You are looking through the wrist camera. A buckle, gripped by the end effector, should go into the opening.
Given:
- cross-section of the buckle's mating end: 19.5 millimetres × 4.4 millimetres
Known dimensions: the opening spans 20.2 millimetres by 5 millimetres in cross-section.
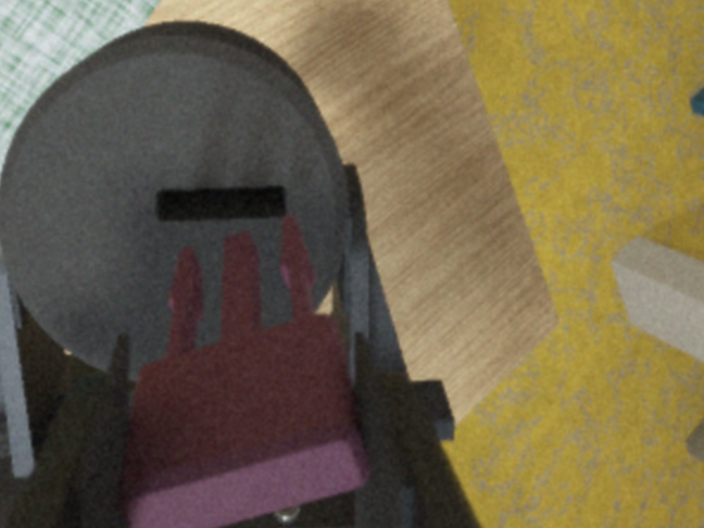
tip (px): x=241, y=244
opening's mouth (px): x=221, y=203
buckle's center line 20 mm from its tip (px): x=242, y=344
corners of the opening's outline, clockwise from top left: x=155, y=189, x=286, y=185, x=287, y=217, x=156, y=222
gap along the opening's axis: 6 mm
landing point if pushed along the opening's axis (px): x=241, y=229
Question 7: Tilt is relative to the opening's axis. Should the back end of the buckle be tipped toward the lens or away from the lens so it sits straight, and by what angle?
Toward the lens, 10°
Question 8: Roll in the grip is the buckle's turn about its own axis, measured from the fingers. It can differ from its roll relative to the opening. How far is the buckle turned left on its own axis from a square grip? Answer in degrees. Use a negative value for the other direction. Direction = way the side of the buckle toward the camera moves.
18
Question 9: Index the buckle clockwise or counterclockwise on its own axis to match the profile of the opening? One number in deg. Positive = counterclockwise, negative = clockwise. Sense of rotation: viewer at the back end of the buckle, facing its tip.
-17
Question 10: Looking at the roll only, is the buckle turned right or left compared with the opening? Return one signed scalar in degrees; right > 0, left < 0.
-17
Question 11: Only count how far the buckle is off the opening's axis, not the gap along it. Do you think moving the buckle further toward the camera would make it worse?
No
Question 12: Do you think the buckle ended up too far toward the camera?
No
